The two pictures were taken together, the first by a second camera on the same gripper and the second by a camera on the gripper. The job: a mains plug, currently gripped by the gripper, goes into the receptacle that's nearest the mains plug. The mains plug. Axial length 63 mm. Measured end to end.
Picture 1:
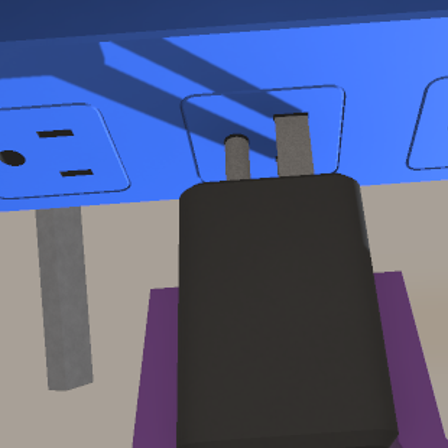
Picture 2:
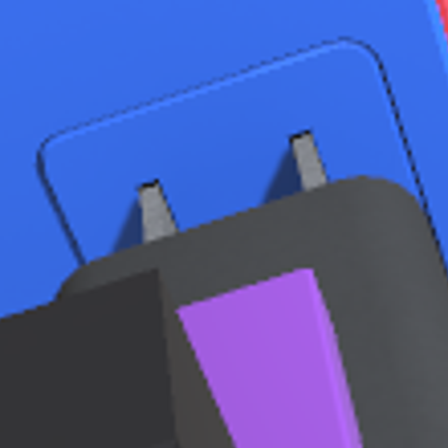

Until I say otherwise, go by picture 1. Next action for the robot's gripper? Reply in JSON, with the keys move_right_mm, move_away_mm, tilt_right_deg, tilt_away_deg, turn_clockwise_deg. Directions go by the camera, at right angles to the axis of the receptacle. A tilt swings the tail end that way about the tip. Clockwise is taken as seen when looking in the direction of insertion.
{"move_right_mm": 0.0, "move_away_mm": -0.1, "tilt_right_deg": 0, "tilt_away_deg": 0, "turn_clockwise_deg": 0}
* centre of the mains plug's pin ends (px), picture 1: (265, 140)
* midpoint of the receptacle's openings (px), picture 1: (265, 139)
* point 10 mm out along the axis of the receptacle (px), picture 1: (268, 180)
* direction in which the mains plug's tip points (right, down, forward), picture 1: [-0.06, -0.88, 0.47]
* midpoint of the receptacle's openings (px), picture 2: (254, 240)
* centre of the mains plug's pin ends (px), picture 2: (255, 241)
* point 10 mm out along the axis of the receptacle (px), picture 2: (268, 313)
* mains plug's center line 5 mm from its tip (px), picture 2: (262, 276)
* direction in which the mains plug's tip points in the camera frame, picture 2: [-0.07, -0.52, 0.85]
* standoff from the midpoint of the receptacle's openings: 0.1 mm
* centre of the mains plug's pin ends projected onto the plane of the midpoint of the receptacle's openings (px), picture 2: (255, 240)
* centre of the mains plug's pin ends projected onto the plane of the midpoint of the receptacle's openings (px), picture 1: (265, 140)
